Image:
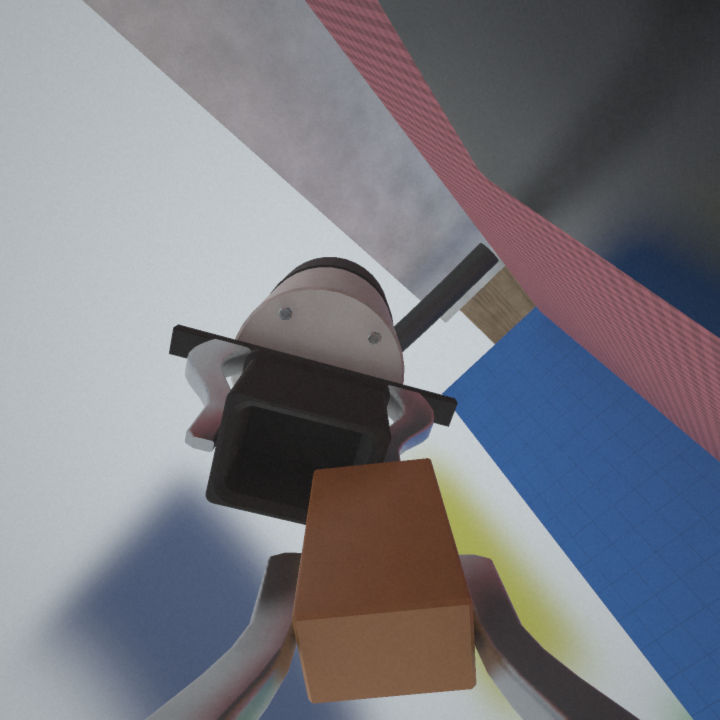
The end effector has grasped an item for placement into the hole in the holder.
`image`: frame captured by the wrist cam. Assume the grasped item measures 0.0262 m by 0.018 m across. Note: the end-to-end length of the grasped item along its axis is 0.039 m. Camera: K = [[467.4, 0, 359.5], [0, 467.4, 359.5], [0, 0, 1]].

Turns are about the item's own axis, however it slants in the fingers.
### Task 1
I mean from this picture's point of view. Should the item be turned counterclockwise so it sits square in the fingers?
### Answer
no
